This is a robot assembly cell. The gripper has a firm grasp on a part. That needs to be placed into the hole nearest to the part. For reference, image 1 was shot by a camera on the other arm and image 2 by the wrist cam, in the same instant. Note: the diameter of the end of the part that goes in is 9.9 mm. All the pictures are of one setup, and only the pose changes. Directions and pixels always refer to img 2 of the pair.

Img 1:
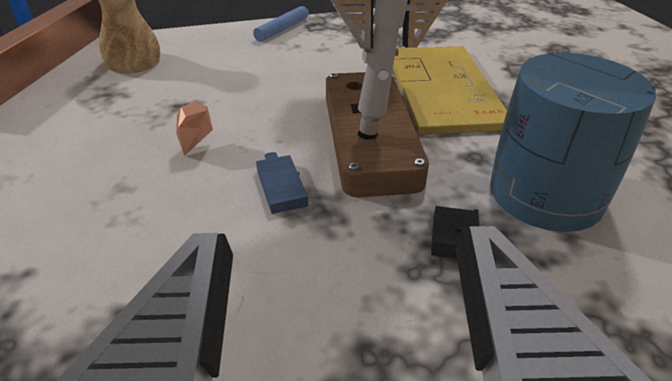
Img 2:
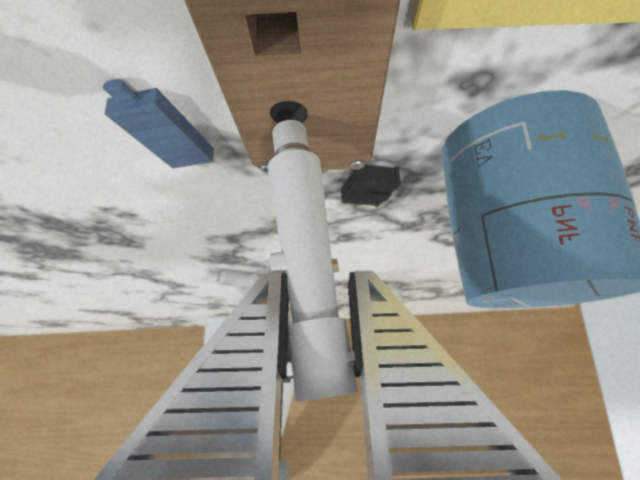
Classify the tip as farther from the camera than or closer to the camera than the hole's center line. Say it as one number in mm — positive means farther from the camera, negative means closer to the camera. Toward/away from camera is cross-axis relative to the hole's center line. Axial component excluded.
2.6

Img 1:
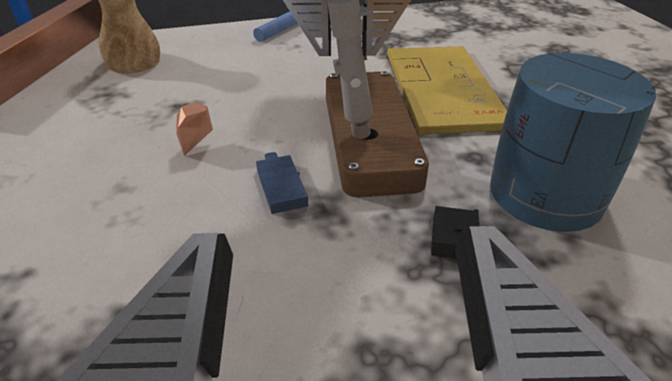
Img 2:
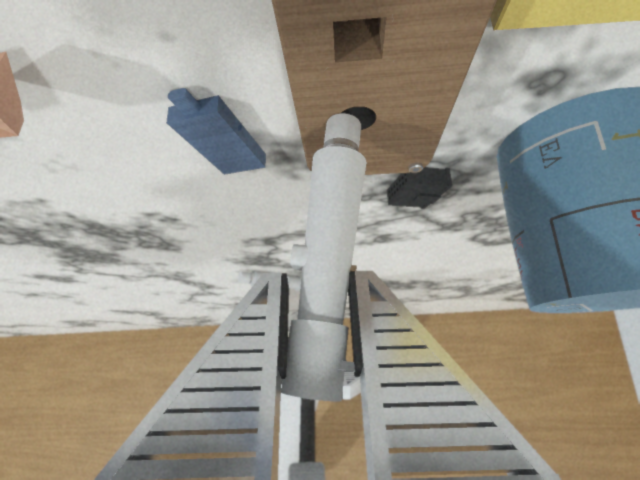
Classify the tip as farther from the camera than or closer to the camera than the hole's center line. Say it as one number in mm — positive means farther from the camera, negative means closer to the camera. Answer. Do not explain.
0.6
